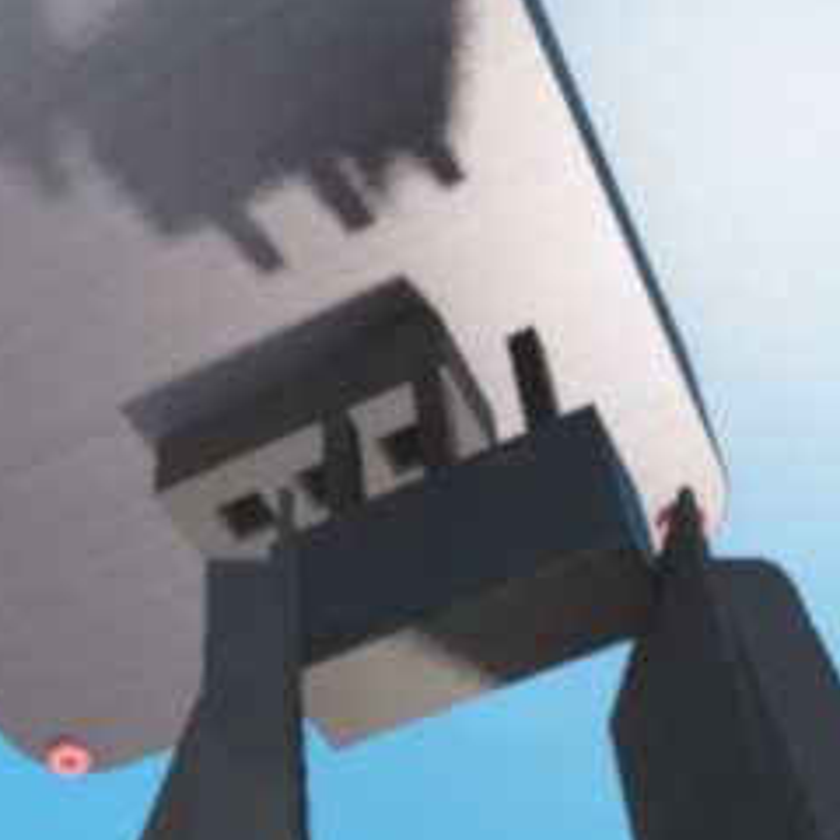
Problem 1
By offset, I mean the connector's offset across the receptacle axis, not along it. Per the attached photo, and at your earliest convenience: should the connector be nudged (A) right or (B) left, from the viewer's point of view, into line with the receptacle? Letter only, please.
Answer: B
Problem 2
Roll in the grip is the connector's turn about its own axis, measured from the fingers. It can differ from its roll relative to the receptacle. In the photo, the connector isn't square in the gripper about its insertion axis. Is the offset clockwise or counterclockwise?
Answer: Counterclockwise
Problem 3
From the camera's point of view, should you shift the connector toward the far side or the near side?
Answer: The far side
